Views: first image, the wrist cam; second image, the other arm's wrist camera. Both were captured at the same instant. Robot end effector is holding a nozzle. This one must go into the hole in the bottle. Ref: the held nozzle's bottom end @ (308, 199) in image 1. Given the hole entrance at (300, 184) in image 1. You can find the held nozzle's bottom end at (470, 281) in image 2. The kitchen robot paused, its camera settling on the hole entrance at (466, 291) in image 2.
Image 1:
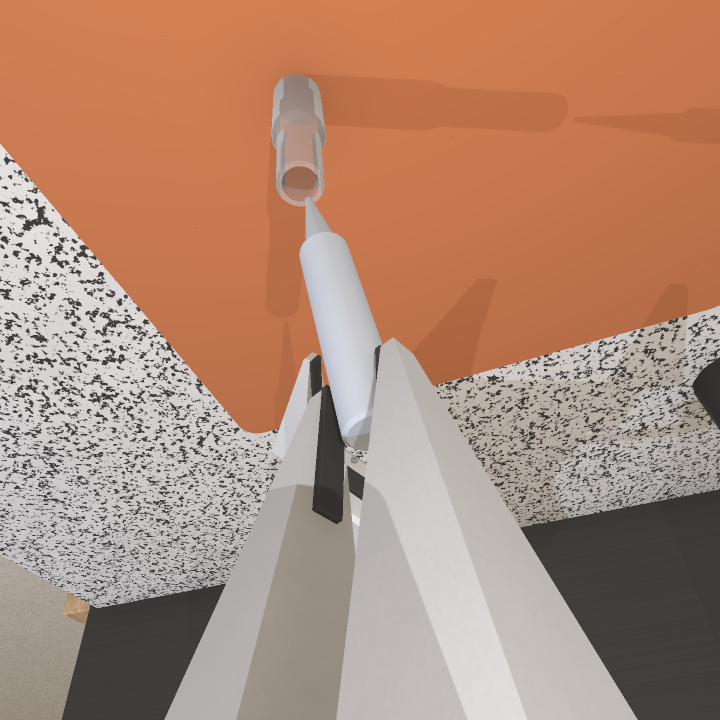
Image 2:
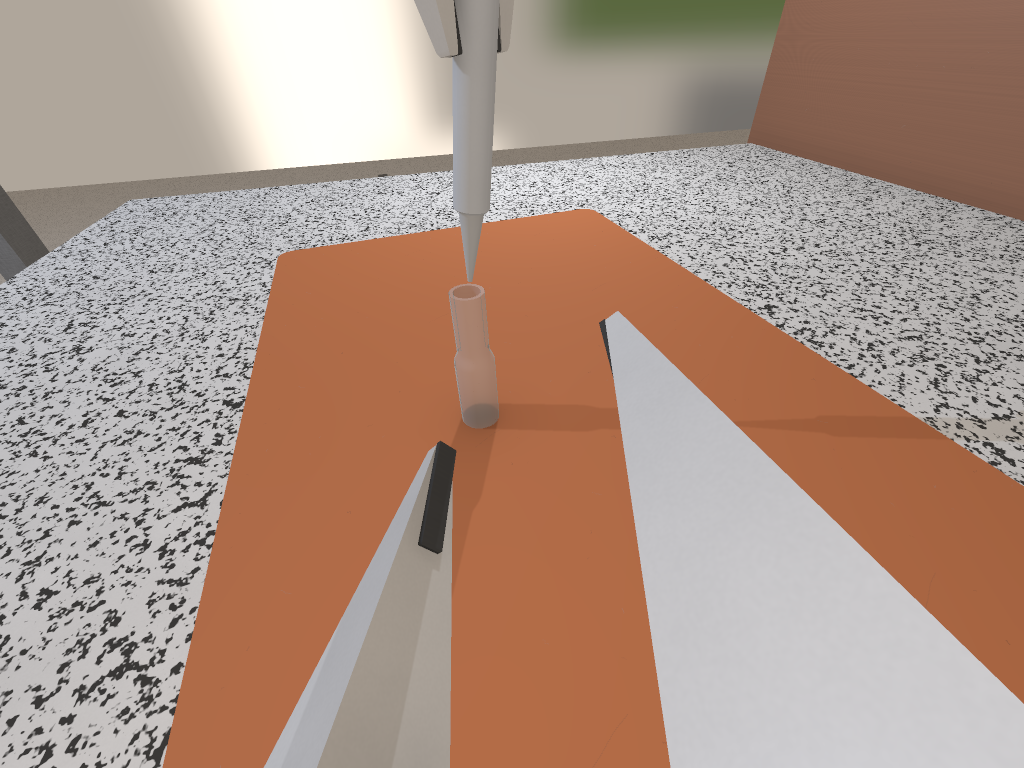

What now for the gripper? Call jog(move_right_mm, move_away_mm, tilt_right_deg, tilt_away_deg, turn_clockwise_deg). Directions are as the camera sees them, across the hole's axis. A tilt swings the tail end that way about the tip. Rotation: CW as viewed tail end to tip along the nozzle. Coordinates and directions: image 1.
jog(-2.7, -2.5, -7, 0, 0)
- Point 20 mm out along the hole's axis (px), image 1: (301, 211)
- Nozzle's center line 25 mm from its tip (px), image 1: (318, 235)
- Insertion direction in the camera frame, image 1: [-0.10, -0.72, 0.69]
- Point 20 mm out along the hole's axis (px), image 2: (462, 254)
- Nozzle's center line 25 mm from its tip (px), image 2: (471, 232)
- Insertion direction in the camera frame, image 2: [0.03, 0.78, 0.63]
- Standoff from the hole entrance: 7.2 mm
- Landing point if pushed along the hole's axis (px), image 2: (471, 293)
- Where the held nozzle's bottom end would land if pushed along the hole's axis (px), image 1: (307, 190)
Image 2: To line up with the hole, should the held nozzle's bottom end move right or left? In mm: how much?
Left, 2.3 mm
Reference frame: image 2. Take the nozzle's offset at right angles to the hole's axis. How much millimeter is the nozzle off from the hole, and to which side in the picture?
2.3 mm to the right
